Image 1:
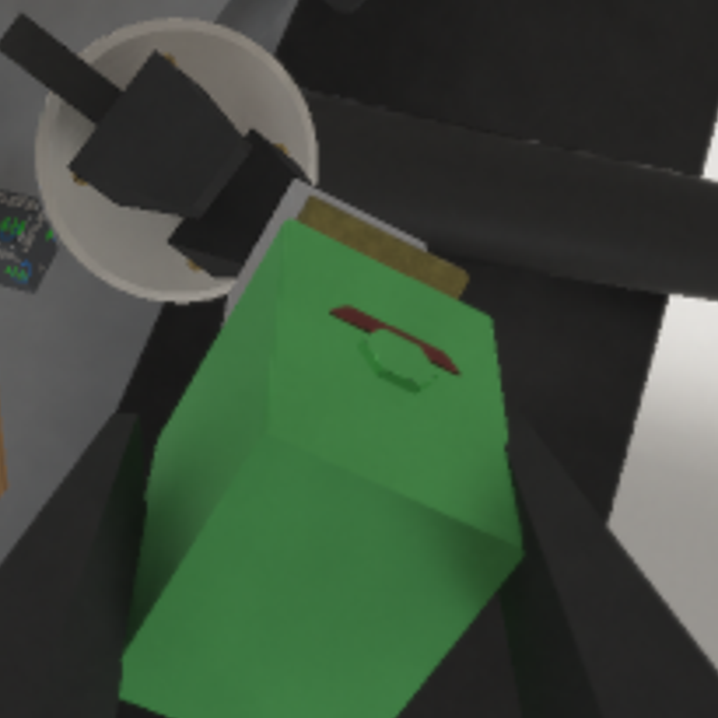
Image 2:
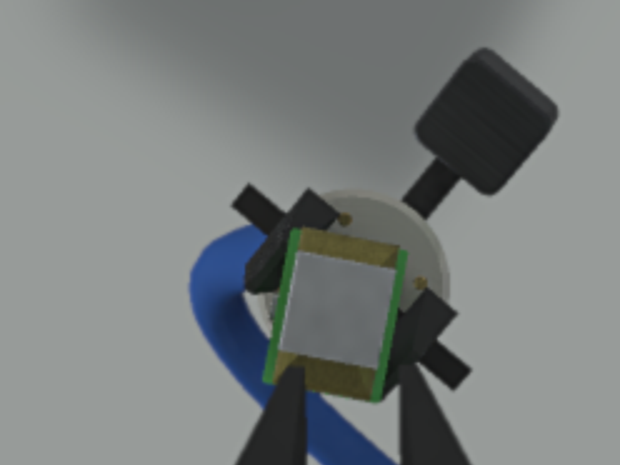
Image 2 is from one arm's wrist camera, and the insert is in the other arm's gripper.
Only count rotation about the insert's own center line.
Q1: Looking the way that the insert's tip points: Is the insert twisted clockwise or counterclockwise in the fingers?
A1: Clockwise
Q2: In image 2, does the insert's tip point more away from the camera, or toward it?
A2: Toward
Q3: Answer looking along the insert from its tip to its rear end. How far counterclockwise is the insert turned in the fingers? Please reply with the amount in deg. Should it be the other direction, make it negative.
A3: 29
